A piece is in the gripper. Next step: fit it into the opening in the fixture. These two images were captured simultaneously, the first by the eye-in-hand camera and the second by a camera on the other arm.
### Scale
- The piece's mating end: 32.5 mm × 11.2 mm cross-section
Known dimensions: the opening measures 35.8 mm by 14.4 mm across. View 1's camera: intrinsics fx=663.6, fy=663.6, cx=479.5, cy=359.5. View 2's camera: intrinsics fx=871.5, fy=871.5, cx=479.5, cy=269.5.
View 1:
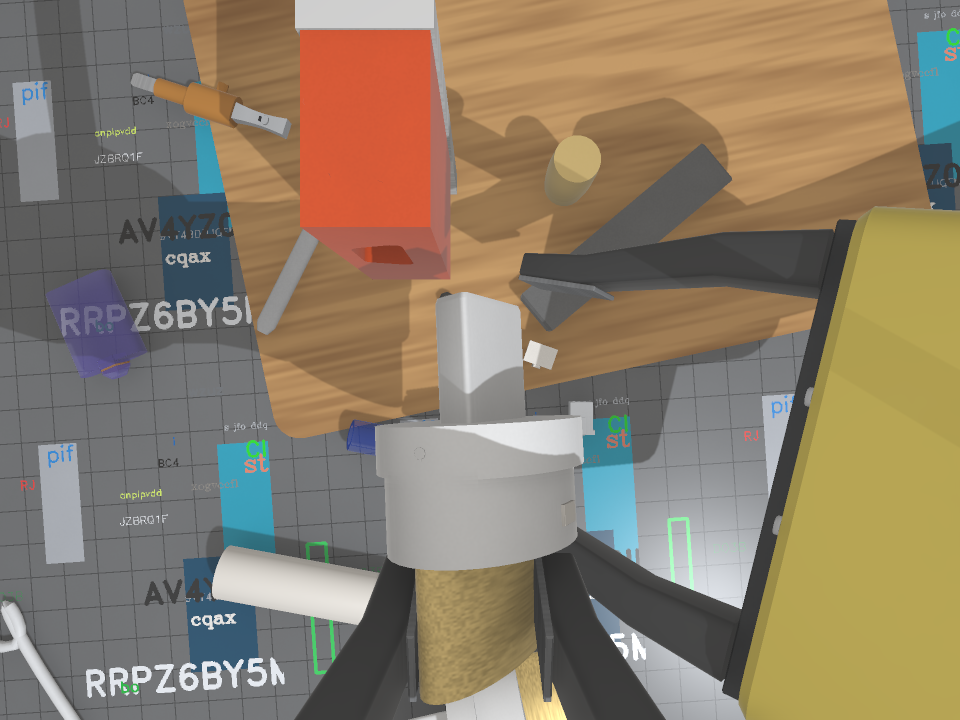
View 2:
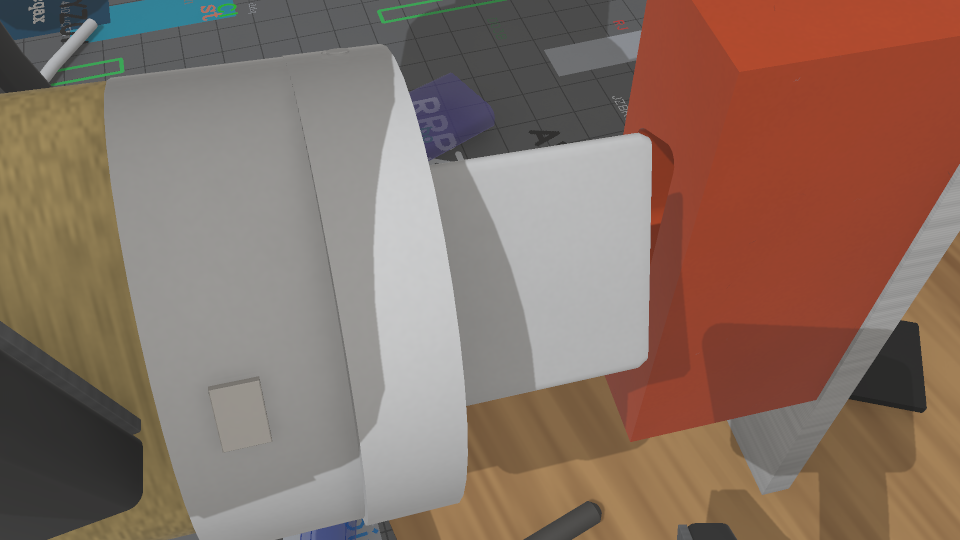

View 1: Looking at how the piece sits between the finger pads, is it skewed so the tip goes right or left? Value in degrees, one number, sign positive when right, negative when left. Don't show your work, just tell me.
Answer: -3

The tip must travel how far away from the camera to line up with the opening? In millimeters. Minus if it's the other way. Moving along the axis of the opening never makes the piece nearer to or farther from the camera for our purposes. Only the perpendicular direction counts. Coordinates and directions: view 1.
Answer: +26.9

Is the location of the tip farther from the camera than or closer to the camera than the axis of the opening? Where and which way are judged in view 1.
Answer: closer

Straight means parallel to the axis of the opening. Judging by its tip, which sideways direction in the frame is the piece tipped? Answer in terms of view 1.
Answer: Left

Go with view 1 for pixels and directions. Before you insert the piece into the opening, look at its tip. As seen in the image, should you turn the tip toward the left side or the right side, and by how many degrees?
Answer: The right side, 2 degrees

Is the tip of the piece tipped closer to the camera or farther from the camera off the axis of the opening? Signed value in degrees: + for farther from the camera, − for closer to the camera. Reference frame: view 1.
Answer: +4

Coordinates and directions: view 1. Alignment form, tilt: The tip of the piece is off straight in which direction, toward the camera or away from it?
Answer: The tip is off straight by 4° away from the camera.

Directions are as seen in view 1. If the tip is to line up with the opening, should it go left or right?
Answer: left

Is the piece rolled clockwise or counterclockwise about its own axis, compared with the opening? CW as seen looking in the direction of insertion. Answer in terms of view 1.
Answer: counterclockwise

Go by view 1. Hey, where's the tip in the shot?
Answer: [475, 301]

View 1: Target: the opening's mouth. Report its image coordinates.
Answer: [383, 255]

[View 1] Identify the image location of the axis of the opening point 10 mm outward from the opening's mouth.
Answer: [383, 290]

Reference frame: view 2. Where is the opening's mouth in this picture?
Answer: [643, 204]

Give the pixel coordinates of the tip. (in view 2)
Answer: [631, 242]

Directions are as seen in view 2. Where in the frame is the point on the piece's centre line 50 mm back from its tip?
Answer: [244, 314]

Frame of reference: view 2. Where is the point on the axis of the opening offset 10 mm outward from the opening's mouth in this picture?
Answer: [588, 214]

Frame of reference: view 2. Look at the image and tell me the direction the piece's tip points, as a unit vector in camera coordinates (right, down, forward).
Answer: [0.96, -0.18, 0.23]

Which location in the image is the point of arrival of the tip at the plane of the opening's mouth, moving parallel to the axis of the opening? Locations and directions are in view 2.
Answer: [739, 221]

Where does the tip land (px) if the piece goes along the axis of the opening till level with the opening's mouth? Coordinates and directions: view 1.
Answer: [475, 240]

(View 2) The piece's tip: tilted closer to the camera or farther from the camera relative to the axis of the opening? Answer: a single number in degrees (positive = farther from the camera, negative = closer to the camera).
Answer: +5

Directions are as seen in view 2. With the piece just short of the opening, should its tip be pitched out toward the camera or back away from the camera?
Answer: Out toward the camera
